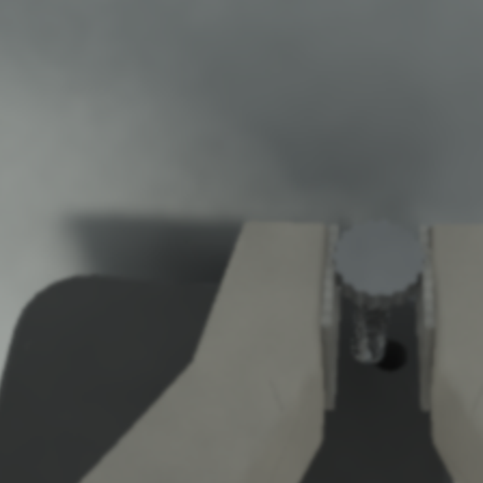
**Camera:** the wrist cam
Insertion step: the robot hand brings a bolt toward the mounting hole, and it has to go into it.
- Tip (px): [368, 349]
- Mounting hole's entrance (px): [389, 355]
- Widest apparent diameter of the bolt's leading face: 33 px
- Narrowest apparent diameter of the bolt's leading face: 28 px
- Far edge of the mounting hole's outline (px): [390, 340]
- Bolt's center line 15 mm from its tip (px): [375, 287]
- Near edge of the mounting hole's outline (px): [389, 371]
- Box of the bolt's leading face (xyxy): [351, 335, 384, 364]
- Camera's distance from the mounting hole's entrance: 11.5 cm
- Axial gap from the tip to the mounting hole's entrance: 2 mm
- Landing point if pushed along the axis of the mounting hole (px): [368, 355]
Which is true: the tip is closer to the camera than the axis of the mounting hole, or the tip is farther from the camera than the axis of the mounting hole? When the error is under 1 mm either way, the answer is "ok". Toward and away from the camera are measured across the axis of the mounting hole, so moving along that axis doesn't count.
ok
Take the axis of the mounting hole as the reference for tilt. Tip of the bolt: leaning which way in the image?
Left
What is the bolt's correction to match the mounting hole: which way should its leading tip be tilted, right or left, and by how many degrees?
Right, 2 degrees
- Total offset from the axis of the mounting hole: 3 mm
